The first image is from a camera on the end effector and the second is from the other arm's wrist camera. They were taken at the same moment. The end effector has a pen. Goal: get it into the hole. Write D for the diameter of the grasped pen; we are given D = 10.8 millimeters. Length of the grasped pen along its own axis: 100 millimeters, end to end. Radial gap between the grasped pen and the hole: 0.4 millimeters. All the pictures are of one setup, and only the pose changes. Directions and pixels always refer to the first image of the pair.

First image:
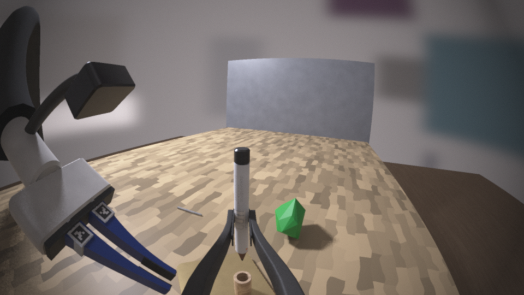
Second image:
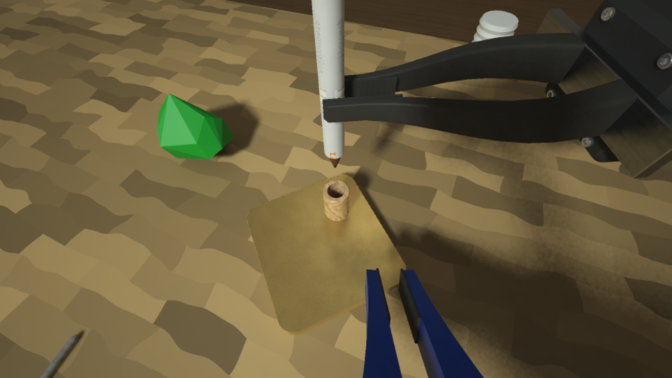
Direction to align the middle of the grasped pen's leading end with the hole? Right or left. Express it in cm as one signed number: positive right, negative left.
0.00

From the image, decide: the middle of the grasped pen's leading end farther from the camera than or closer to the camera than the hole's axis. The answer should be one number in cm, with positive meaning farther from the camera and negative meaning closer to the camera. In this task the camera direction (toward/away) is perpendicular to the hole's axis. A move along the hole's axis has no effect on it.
0.00

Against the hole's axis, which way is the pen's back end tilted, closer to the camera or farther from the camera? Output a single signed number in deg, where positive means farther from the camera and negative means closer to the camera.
0
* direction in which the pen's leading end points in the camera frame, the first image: [-0.04, 0.97, 0.23]

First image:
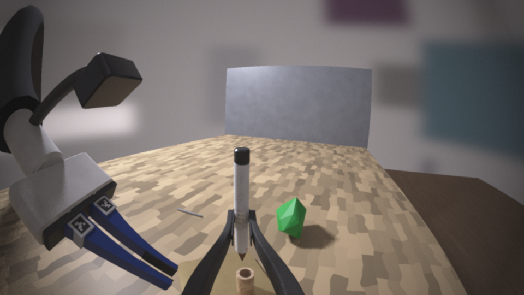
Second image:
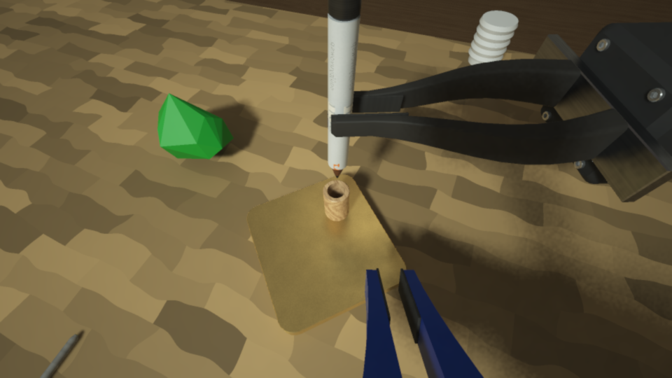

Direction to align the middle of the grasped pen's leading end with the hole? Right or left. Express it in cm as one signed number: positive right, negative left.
0.28

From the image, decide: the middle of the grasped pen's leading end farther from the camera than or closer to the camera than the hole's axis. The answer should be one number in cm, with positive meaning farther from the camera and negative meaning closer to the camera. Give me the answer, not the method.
-0.09

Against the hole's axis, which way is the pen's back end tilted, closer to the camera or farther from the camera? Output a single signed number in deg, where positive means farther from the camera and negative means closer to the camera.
-3
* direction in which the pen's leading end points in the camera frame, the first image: [-0.04, 0.97, 0.23]
